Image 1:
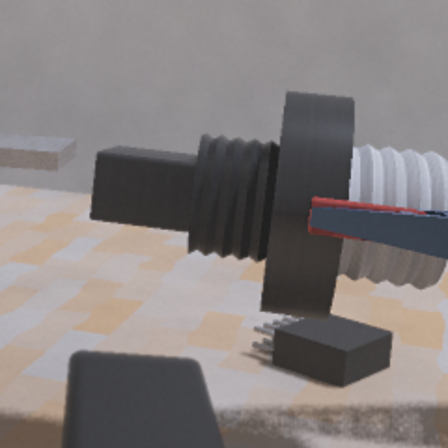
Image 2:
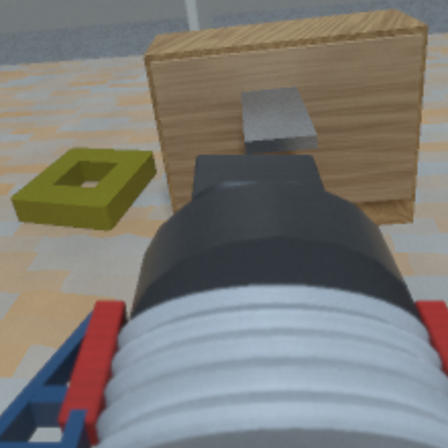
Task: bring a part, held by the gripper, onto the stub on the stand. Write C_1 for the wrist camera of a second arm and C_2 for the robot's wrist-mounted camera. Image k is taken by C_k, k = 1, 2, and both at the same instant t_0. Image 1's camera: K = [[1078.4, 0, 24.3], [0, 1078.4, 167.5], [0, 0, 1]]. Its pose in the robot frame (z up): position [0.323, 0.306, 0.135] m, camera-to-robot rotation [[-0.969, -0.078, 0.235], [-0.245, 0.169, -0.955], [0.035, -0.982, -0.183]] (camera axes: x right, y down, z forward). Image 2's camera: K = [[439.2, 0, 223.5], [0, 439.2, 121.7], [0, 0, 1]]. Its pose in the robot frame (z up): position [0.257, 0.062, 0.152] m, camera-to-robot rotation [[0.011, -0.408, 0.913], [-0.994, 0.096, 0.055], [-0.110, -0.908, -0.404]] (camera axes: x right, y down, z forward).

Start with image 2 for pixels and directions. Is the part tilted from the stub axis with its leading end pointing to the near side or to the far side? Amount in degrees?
Near side, 2°
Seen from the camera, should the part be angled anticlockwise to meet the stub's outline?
Yes
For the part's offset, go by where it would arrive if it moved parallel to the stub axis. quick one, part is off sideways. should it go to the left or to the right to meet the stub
to the right
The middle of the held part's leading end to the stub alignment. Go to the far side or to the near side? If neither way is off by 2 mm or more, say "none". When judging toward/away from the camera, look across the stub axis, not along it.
Near side
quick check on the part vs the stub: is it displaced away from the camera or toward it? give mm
away from the camera, 3.3 mm
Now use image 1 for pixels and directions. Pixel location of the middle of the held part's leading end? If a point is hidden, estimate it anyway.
x=104, y=180
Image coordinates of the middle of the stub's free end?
x=67, y=154
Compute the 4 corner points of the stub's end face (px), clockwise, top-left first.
x=58, y=152, x=76, y=139, x=75, y=156, x=57, y=171
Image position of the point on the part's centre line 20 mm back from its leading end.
x=190, y=191
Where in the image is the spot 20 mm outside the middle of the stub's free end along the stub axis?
x=149, y=160
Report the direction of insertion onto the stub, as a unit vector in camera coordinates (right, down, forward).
[-0.97, -0.08, 0.24]
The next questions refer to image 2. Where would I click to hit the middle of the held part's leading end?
x=253, y=178
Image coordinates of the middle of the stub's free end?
x=281, y=145
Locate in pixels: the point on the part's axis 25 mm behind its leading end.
x=260, y=238
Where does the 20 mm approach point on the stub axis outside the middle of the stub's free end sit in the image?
x=289, y=180
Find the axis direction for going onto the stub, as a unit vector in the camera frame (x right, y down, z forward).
[0.01, -0.41, 0.91]
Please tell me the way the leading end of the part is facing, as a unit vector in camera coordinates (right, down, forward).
[0.00, -0.44, 0.90]
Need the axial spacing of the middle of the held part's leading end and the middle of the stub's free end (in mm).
10.9 mm
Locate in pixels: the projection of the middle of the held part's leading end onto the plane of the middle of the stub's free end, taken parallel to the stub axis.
x=252, y=159
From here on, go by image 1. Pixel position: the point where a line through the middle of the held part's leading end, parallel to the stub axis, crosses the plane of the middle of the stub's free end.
x=58, y=176
